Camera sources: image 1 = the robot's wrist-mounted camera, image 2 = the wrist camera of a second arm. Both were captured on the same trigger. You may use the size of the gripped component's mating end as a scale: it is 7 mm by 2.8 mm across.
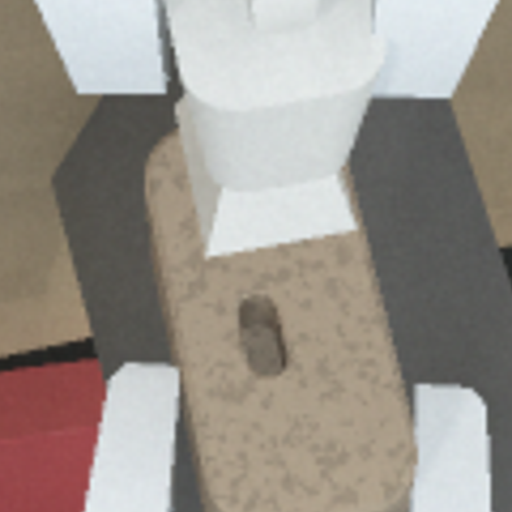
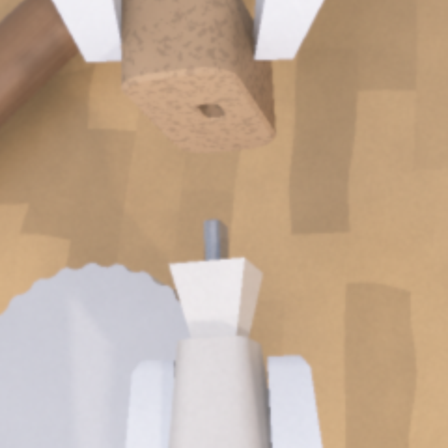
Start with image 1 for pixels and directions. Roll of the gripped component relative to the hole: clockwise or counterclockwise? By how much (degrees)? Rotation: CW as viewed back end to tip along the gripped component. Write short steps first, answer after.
Across its tip, its midline runs from [247, 211] to [281, 204]
Matched to the hole, that would run from [247, 211] to [281, 204]
So it's rolled about 0°
Answer: 0°
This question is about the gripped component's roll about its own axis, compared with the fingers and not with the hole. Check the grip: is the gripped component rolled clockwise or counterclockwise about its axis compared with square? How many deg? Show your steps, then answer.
Across its tip, its midline runs from [247, 211] to [281, 204]
Square in the fingers, that would run from [247, 207] to [282, 208]
So it's rolled about 12° counterclockwise
Answer: counterclockwise, 12°
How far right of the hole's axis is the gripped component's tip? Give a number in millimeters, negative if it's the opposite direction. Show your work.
Tip at [264, 208], hole at [262, 333]
Gap along the axis ≈ 17.5 mm
Pushed straight in, it lands at [264, 296]
Its miss has a component of 1.5 px right
Scale that way ≈ 11.59 px/mm
Offset = 1.5 / 11.59 = 0.1 mm
Answer: 0.1
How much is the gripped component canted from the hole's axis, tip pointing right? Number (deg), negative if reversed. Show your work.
Tip at [264, 208]
30 mm back along its center line: [264, 15]
If it were straight, that would be at [265, 15]
The difference has a component of 0.4 px left
At about 14.62 px/mm, that's 0.4 / 14.62 = 0.0 mm
Its back end leans asin(0.0 / 30) = 0° that way
Answer: 0
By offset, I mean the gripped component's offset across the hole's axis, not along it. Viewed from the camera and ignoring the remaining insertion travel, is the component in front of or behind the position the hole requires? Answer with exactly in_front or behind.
behind
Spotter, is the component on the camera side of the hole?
No
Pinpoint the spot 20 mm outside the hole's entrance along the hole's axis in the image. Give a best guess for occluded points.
[262, 233]
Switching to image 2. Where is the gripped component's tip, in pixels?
[215, 224]
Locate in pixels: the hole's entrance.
[211, 112]
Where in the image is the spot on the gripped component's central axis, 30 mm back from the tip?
[223, 423]
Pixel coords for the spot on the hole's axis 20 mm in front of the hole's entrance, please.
[216, 234]
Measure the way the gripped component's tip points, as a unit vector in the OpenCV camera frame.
[-0.03, -0.93, 0.35]
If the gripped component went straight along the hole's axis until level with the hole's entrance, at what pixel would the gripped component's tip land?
[211, 119]
